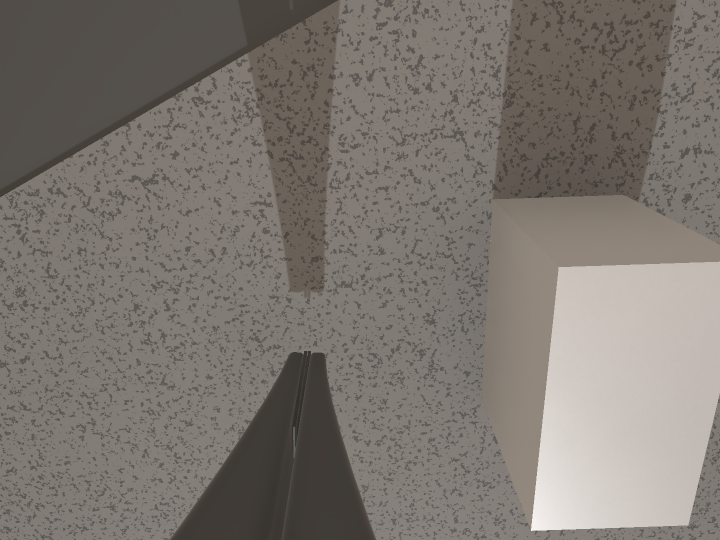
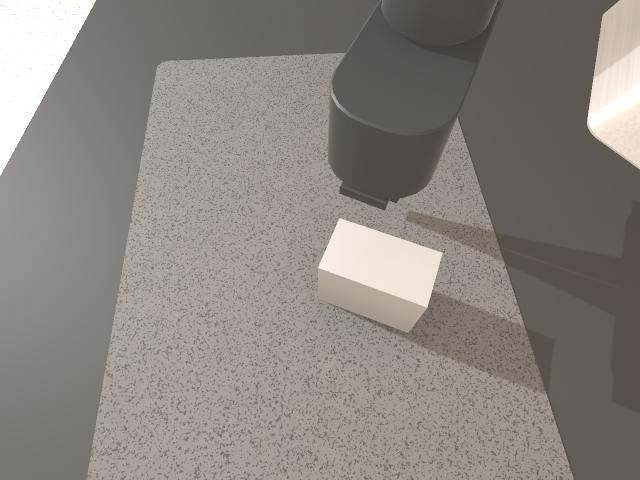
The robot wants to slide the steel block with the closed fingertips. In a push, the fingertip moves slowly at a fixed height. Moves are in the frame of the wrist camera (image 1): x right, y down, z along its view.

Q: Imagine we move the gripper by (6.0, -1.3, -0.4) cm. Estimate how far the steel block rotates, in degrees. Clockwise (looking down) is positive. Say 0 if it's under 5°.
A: 0

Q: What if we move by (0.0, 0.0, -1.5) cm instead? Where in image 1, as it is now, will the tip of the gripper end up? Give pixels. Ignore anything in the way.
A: (301, 395)
